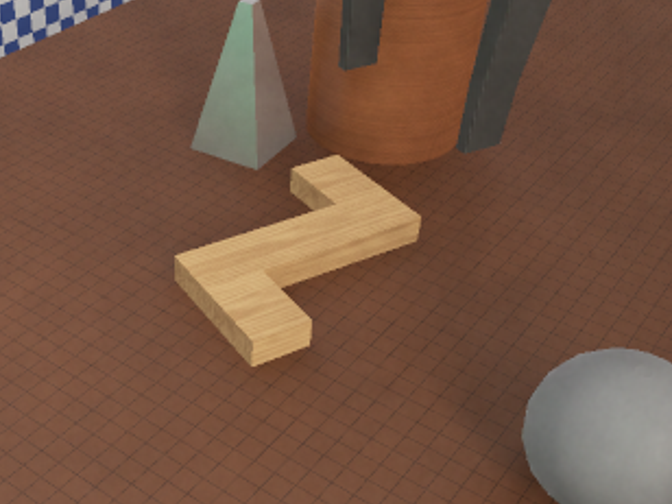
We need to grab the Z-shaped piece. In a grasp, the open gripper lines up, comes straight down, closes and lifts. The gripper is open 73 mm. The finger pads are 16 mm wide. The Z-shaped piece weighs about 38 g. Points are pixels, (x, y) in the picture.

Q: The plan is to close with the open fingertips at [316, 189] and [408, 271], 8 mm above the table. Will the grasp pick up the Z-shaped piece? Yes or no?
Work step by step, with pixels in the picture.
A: Way in: a finger hits the Z-shaped piece at [331, 175].
Answer: No
